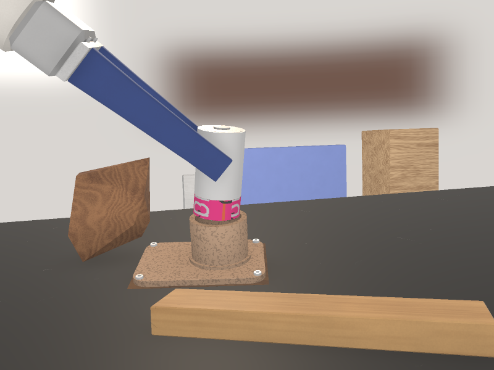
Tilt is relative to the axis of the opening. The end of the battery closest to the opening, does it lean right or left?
It leans left.
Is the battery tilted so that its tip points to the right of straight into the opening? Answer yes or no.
no
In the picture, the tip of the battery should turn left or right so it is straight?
right
